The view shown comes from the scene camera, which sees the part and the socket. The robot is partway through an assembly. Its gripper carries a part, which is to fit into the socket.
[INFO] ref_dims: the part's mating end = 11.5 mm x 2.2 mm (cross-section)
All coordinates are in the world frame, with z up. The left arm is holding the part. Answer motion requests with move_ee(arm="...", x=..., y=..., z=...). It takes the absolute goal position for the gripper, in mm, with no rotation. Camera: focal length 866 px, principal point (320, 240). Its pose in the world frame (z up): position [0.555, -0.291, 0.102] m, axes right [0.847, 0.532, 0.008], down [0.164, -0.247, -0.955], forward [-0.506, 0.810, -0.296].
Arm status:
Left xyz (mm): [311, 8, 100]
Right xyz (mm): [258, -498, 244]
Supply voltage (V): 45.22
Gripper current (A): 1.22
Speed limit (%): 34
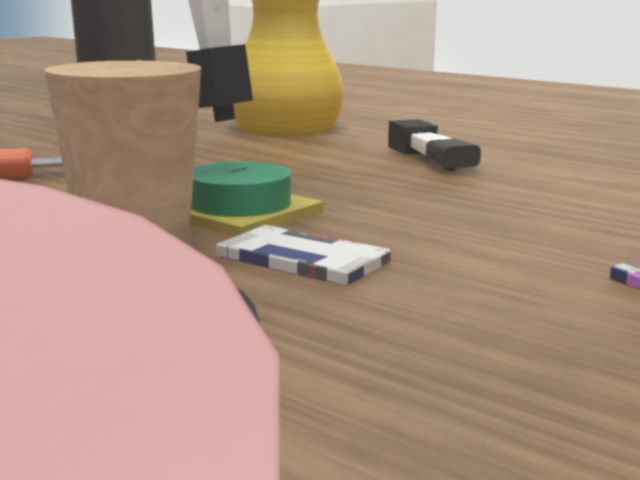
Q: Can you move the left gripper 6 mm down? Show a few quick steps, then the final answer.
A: Now at [311, 8, 100]
Move by [0, 0, -6]
x: 311 + 0 = 311
y: 8 + 0 = 8
z: 100 - 6 = 94
So: move_ee(arm="left", x=311, y=8, z=94)
